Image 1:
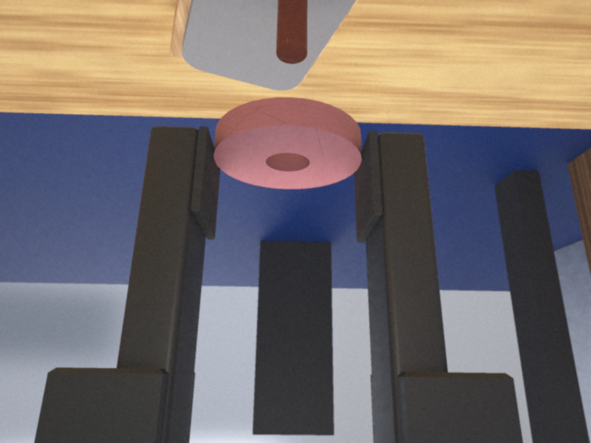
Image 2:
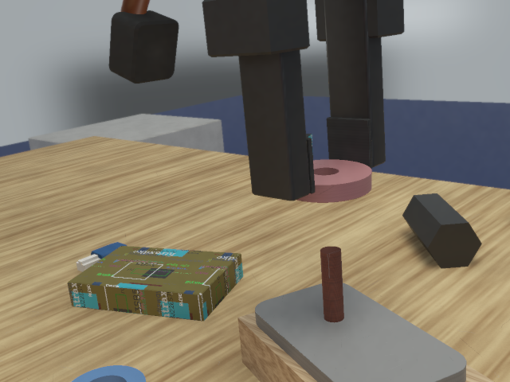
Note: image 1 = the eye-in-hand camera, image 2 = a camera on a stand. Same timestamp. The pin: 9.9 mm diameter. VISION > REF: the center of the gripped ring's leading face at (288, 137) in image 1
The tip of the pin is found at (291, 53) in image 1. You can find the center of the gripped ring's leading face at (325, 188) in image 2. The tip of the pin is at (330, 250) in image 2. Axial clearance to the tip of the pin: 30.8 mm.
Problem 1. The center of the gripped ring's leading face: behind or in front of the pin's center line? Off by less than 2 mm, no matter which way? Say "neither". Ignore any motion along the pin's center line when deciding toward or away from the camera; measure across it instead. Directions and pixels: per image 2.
neither

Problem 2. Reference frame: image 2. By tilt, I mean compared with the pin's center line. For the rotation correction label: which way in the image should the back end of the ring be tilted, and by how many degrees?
Left, 2°
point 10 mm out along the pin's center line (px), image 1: (291, 79)
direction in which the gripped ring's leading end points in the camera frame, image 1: [0.02, -0.96, 0.28]
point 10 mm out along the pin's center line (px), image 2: (329, 230)
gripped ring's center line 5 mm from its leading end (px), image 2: (325, 177)
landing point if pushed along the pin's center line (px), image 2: (328, 250)
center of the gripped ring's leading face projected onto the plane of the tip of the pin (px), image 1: (290, 51)

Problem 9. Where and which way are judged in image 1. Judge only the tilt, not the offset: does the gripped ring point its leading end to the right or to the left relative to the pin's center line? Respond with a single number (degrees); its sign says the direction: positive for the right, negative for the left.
0

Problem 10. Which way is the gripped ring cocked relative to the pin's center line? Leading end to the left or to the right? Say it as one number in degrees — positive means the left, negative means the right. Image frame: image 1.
0
